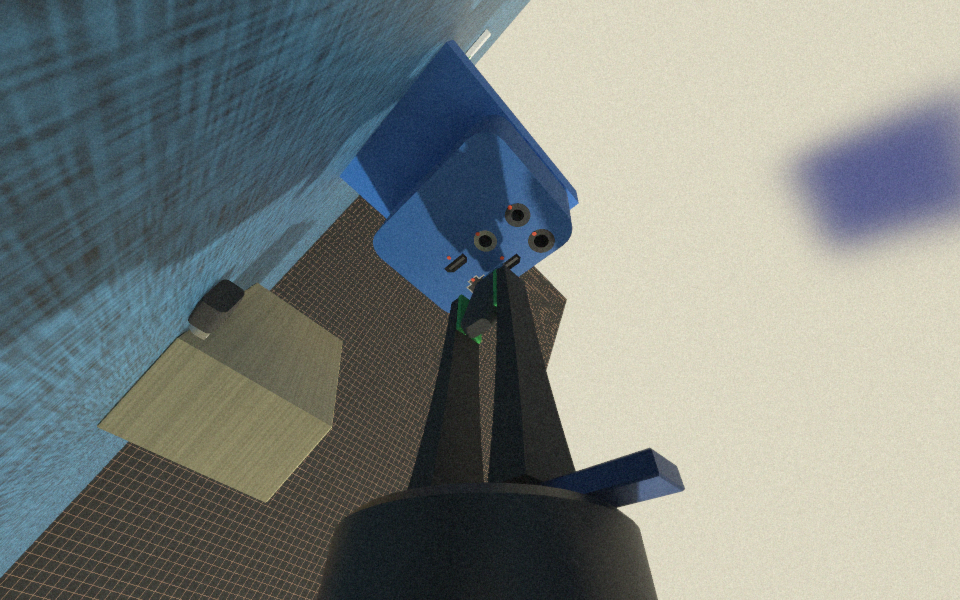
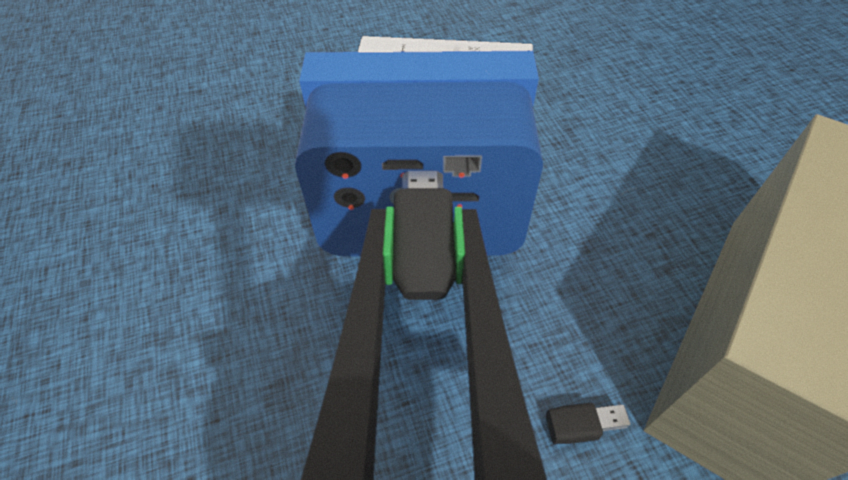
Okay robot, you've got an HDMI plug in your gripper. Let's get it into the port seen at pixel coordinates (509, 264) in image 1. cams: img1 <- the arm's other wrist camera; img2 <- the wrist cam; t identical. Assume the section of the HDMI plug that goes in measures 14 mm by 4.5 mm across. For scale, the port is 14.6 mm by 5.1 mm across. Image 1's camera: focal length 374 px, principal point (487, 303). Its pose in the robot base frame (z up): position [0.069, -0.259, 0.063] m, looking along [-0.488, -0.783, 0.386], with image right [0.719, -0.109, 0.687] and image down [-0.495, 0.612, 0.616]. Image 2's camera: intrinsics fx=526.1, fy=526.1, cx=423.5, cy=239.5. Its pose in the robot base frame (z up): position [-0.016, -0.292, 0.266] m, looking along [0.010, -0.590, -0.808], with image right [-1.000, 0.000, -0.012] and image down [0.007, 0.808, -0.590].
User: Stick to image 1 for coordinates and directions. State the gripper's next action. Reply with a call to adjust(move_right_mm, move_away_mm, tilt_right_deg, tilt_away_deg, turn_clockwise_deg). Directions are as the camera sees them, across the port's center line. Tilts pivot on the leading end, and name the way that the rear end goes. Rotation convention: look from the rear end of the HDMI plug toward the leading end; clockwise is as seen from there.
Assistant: adjust(6.1, -4.0, 4, 3, -1)
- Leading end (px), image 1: (495, 272)
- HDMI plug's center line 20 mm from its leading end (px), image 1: (489, 293)
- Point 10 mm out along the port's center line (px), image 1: (507, 275)
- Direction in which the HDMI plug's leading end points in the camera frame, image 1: [0.18, -0.56, 0.81]
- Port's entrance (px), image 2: (402, 164)
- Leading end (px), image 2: (422, 174)
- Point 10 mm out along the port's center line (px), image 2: (401, 185)
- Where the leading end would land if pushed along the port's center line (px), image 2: (422, 168)
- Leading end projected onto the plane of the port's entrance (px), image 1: (496, 269)
